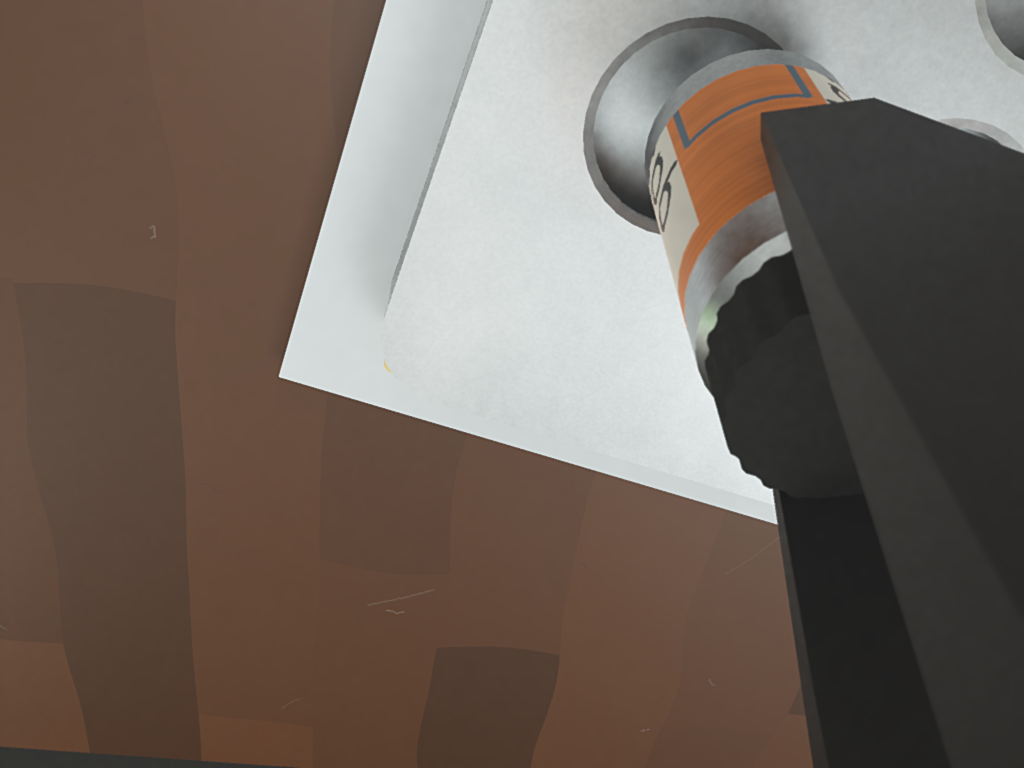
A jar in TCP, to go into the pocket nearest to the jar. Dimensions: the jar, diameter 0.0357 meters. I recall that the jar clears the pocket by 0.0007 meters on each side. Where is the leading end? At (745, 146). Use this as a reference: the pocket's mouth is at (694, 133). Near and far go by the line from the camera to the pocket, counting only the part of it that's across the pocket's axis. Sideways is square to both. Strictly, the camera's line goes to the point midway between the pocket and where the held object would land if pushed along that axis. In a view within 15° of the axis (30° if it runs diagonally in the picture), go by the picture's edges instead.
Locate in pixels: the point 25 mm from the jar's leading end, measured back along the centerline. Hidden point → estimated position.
(780, 220)
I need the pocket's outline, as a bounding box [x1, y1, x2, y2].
[593, 29, 795, 227]
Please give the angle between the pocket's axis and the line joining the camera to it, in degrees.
21°
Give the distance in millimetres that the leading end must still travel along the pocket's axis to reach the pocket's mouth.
11.4 mm
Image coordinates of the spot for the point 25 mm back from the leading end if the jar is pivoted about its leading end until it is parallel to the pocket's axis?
(781, 201)
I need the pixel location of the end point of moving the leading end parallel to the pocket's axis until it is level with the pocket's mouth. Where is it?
(732, 126)
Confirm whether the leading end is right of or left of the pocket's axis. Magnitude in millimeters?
right, 6.4 mm
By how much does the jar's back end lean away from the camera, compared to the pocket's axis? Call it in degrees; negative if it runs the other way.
+7
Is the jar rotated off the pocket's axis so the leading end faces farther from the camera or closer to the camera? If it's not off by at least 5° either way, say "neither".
closer
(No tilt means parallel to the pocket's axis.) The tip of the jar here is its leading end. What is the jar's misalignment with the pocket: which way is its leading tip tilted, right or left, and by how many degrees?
Right, 4 degrees
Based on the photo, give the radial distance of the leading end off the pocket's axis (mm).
7.0 mm
